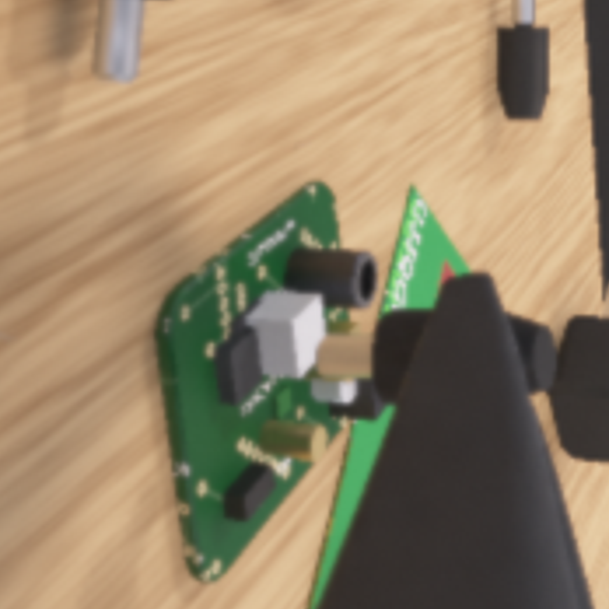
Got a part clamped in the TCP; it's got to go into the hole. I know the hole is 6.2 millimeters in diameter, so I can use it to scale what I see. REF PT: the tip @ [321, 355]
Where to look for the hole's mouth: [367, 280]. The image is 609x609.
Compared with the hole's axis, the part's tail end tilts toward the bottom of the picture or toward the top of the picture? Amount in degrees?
up, 4°

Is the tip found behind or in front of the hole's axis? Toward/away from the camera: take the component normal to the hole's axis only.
in front

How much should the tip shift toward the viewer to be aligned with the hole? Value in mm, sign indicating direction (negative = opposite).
-18.7

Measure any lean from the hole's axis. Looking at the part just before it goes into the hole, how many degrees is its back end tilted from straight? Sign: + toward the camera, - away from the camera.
+4°

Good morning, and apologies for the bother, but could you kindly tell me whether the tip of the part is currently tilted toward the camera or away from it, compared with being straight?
Away

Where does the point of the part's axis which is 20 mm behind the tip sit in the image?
[453, 356]

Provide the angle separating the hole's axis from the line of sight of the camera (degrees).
65°

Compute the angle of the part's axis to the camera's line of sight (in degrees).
60°

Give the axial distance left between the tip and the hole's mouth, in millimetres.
2.8 mm

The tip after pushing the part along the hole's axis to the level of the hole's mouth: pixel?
[303, 354]
